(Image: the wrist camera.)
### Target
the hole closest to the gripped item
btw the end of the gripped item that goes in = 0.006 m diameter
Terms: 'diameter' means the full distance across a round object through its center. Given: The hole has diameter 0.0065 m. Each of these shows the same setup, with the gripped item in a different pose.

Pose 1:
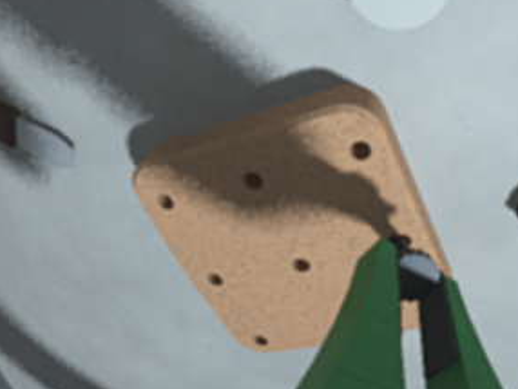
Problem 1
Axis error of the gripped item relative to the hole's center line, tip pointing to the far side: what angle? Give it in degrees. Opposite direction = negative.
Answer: 19
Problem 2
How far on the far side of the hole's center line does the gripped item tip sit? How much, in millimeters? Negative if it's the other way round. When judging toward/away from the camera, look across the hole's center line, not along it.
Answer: -2.0
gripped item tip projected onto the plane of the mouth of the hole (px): (395, 237)
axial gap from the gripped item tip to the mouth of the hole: 2.9 mm

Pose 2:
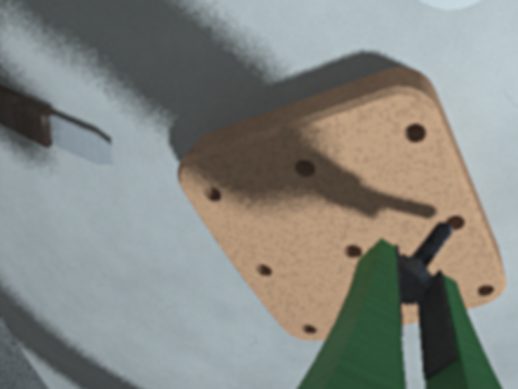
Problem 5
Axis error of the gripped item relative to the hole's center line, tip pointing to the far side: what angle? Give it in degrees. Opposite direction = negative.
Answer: 7
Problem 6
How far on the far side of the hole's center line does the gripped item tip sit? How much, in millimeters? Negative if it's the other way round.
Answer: -3.3
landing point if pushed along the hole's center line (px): (443, 216)
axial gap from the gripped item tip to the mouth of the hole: 6.3 mm

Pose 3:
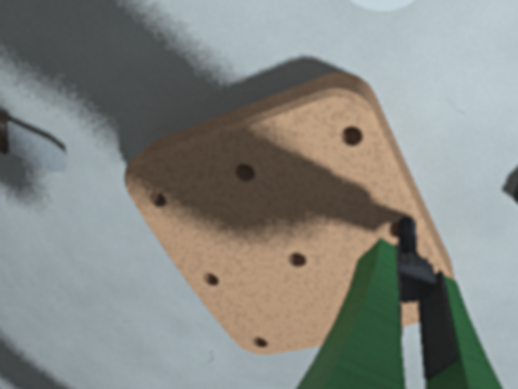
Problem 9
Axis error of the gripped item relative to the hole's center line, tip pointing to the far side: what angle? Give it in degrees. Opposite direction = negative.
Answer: 0
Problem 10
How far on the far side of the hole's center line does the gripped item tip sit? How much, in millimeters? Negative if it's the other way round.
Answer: -3.3
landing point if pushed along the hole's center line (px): (406, 221)
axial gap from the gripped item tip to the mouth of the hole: 1.0 mm

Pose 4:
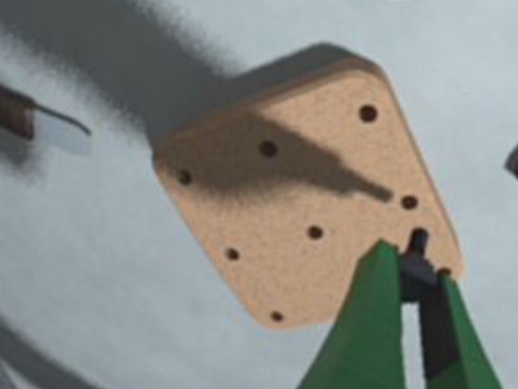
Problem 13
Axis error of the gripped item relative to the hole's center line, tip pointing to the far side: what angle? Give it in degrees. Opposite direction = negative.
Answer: 10
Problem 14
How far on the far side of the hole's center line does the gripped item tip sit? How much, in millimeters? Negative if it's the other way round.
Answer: 2.2
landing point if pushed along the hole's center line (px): (416, 207)
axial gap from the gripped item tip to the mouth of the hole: 16.4 mm

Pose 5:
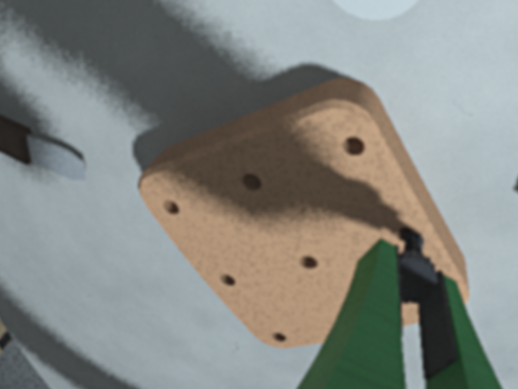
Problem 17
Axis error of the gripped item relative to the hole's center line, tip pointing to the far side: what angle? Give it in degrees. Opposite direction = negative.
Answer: 18
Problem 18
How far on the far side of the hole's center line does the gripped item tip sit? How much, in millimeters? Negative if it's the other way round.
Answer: 1.1
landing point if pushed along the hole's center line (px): (414, 237)
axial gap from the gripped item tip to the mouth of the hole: 1.0 mm

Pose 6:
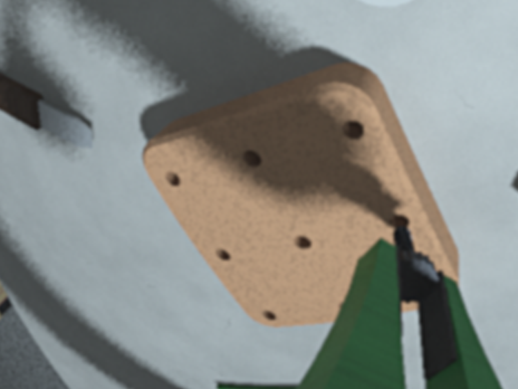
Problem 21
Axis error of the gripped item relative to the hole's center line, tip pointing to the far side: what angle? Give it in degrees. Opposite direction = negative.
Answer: 16
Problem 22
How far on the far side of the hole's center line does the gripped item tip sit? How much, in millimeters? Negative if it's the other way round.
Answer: 1.5
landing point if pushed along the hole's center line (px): (402, 225)
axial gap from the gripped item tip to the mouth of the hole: 4.0 mm

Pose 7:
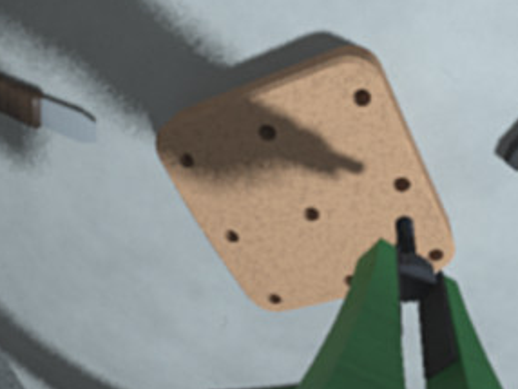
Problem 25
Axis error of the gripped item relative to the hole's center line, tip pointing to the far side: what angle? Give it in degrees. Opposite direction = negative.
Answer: 0
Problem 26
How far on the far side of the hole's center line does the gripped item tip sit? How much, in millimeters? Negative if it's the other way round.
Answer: 0.0
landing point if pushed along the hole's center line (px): (401, 184)
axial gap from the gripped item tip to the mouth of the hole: 24.4 mm

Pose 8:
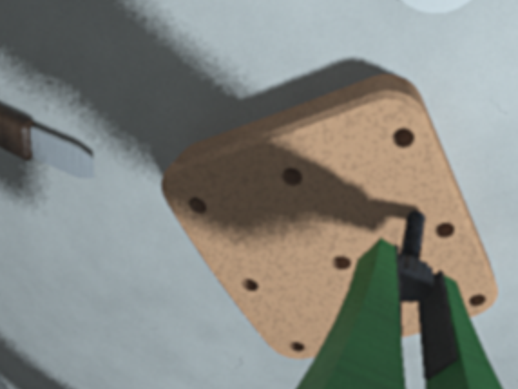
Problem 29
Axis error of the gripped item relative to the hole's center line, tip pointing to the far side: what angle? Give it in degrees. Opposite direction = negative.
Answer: -5
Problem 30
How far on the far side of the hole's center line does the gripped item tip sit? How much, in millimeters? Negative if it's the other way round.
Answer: -8.2
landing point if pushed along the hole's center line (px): (415, 214)
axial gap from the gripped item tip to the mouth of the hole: 1.6 mm
